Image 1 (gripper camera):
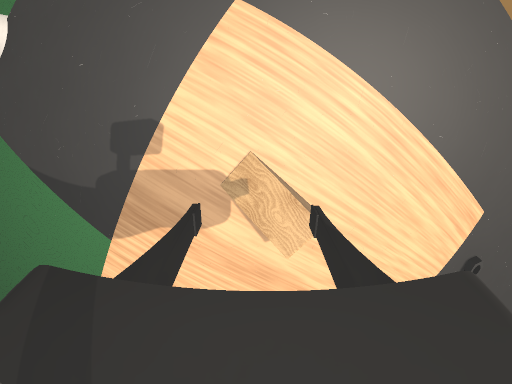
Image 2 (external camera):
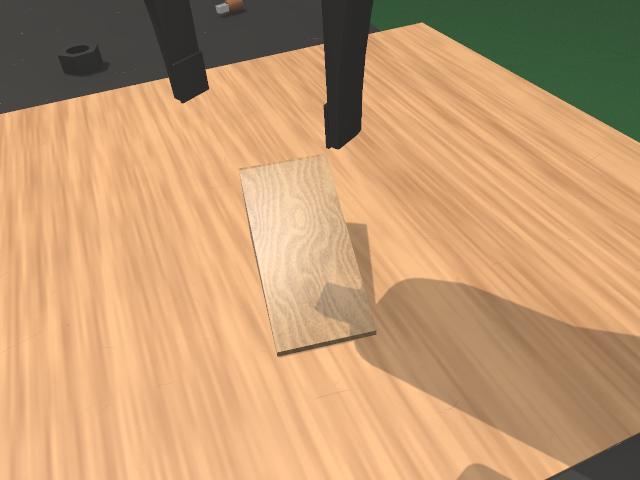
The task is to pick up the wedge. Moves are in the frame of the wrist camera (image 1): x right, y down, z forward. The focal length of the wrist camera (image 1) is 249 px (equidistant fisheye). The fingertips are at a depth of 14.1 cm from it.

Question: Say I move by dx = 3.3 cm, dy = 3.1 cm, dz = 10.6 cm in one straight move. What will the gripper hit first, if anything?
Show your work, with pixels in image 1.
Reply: Path of the gripper's tip: (255, 214) to (288, 235)
Height above the table: 10.8 cm to 1.8 cm
After 8.2 cm, a finger hits the wedge at (316, 233).
Answer: The wedge

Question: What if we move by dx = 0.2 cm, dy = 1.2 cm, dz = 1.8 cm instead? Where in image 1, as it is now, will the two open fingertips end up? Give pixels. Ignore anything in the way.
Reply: (210, 230) and (307, 231)

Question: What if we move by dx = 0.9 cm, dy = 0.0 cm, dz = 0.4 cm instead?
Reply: (218, 213) and (323, 214)

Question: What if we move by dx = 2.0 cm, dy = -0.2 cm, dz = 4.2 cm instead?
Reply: (240, 206) and (324, 207)

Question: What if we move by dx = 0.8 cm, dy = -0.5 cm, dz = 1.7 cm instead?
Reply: (219, 203) and (316, 204)

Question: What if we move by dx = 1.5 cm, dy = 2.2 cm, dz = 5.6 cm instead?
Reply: (235, 235) and (313, 235)

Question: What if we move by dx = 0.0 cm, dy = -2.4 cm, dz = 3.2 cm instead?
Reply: (211, 176) and (300, 177)

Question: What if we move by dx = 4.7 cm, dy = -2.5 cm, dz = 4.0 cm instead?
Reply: (276, 174) and (356, 176)

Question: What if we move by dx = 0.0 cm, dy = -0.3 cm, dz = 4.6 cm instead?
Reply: (214, 204) and (297, 205)
